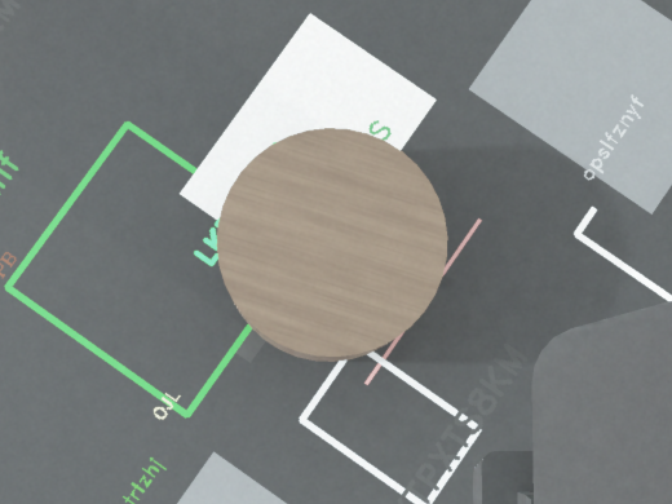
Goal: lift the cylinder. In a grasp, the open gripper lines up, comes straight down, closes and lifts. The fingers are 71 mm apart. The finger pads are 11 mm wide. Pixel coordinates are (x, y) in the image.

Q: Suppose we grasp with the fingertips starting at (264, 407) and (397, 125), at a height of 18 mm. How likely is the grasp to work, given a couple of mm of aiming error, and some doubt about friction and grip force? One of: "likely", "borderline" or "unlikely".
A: likely
